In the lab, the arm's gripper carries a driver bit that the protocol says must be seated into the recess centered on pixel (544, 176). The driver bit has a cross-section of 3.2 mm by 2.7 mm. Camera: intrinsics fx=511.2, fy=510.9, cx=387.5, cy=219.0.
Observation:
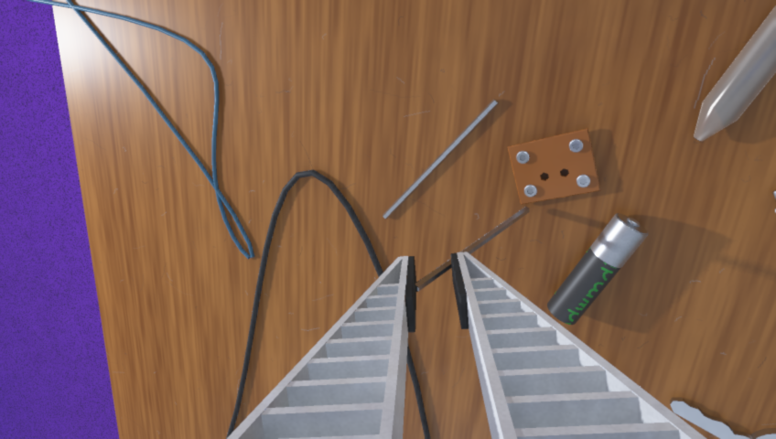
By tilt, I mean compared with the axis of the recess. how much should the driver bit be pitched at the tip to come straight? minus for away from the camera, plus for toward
-13.1°
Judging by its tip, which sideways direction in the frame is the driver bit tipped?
Right
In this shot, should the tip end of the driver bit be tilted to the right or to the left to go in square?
It should be tilted to the left.
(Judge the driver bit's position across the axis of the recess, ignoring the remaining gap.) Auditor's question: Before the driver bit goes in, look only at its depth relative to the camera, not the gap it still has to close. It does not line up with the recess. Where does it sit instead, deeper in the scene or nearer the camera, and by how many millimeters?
Deeper in the scene, 16.0 mm
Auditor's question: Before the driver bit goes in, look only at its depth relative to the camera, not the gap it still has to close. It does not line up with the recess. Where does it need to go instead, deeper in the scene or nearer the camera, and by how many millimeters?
Nearer the camera, 16.0 mm
